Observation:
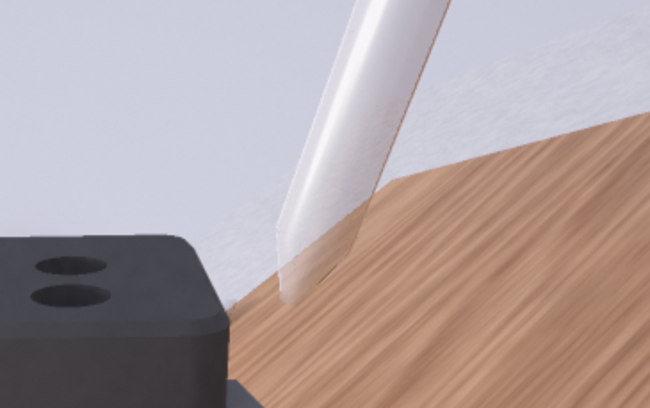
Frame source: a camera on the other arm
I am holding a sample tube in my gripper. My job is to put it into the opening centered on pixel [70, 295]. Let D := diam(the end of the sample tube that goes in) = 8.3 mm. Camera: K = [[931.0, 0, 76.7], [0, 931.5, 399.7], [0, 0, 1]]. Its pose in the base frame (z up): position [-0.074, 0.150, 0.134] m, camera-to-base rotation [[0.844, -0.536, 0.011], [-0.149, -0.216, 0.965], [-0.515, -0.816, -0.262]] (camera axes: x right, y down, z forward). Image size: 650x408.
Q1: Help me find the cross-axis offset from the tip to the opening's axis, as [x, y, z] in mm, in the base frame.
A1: [-18.0, 15.8, 13.1]
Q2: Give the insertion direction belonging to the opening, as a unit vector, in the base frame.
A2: [-0.47, 0.18, -0.86]
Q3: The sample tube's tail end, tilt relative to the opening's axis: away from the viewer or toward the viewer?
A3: Toward
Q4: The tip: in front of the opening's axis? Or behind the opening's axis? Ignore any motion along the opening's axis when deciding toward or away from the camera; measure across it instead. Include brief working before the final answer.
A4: Tip at (289, 301), opening at (70, 295)
Gap along the axis ≈ 2.6 mm
Pushed straight in, it lands at (287, 324)
Its miss has a component of 25.3 px toward the viewer
Scale that way ≈ 2.55 px/mm
Offset = 25.3 / 2.55 = 9.9 mm
Answer: In front
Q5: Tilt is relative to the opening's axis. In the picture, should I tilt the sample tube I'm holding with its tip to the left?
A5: No
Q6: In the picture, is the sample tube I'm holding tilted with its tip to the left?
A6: Yes
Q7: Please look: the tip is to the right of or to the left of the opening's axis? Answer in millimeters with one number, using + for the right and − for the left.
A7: 25.4
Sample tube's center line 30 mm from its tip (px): (396, 17)
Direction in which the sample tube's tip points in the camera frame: [-0.23, 0.85, 0.48]
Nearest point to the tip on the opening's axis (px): (70, 274)
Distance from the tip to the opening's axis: 27.3 mm
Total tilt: 16°
